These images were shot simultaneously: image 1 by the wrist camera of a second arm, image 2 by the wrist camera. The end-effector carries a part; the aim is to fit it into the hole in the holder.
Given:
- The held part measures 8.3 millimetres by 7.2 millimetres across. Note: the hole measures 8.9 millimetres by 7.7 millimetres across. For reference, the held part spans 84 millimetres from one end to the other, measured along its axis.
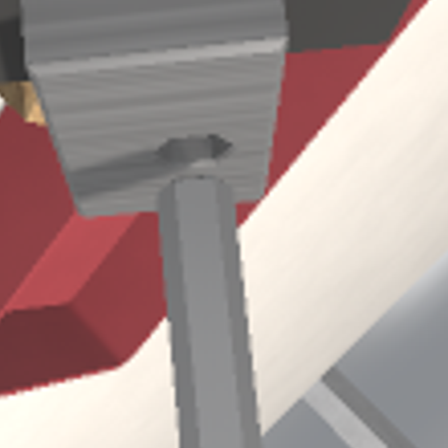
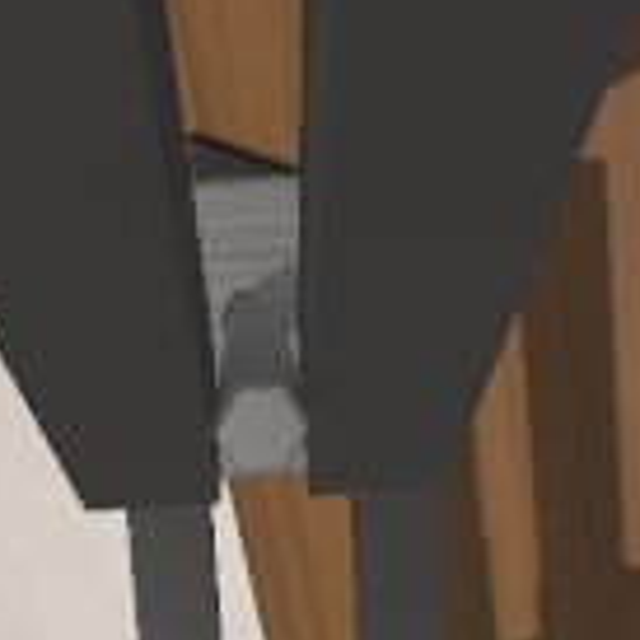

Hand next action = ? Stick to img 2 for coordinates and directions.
It's lined up and straight, so slide it straight in.

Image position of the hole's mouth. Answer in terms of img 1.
[193, 152]

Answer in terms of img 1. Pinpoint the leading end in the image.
[194, 186]

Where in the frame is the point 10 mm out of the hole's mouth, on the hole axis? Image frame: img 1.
[202, 240]

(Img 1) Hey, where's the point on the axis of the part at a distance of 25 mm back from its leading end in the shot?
[217, 417]

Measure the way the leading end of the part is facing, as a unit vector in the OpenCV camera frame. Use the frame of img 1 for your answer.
[-0.09, -0.97, 0.24]

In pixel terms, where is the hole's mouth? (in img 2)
[252, 320]

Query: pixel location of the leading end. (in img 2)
[254, 323]

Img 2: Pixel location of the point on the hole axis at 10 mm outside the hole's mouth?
[252, 328]

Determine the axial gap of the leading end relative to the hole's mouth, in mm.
3.9 mm

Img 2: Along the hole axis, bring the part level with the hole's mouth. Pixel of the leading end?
[254, 320]

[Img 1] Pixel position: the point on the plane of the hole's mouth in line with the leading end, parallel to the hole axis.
[190, 152]

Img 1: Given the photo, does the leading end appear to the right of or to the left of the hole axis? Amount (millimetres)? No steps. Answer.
left, 0.3 mm
